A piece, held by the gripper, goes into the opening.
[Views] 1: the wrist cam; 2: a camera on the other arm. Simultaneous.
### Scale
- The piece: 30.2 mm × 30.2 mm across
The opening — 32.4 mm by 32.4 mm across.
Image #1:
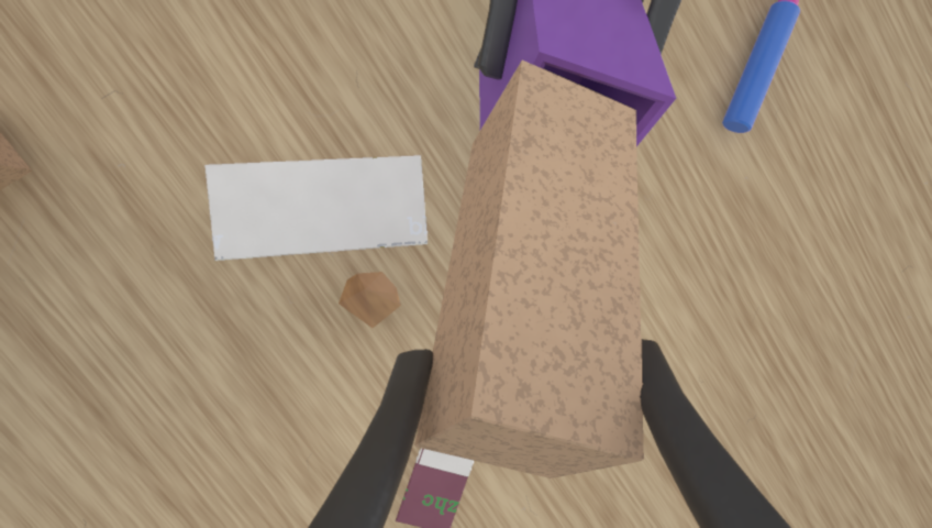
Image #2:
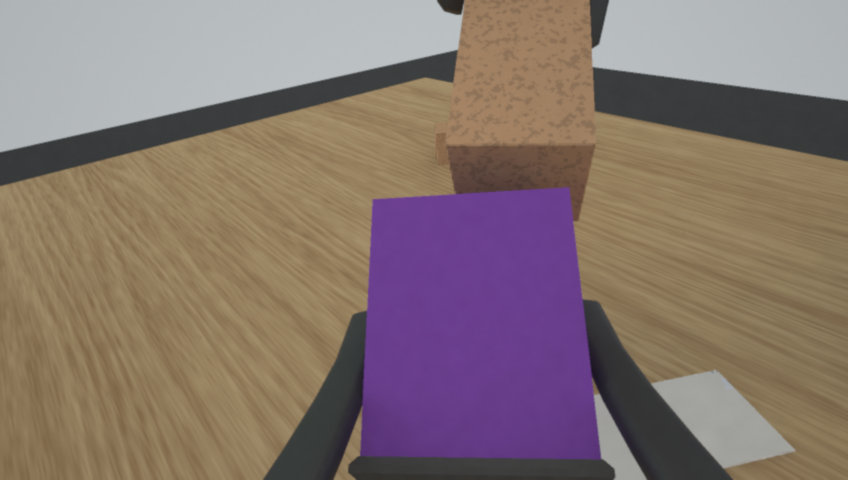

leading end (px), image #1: [548, 127]
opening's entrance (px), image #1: [571, 134]
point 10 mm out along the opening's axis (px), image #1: [576, 159]
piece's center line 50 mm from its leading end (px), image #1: [532, 300]
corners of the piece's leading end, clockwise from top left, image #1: [522, 59], [635, 109], [569, 180], [472, 142]
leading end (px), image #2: [517, 187]
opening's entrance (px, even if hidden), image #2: [472, 230]
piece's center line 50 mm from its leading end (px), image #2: [524, 38]
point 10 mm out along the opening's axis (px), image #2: [471, 193]
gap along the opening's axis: 8.0 mm
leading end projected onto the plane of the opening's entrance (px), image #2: [520, 218]
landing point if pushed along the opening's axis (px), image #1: [546, 107]

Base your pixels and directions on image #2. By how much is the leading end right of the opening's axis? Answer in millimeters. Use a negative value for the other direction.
+11.0

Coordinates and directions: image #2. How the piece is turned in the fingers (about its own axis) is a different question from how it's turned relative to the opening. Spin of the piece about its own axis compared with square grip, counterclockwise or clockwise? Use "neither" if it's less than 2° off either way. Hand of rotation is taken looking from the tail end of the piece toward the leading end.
clockwise

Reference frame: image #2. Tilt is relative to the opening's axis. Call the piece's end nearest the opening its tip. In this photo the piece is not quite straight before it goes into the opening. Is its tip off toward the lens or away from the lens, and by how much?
Toward the lens, 7°

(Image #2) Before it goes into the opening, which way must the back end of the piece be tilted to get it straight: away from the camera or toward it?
The back end must be tilted 7° toward the camera.

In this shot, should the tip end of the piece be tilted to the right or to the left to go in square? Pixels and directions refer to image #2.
It should be tilted to the right.

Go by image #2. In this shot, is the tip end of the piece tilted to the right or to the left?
It's tilted to the left.

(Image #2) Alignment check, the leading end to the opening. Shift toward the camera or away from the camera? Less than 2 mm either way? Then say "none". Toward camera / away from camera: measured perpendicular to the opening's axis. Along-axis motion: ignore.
away

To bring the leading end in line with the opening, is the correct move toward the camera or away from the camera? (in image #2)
away

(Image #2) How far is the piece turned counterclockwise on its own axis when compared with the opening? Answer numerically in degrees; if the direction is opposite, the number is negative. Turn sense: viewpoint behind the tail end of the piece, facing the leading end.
-2
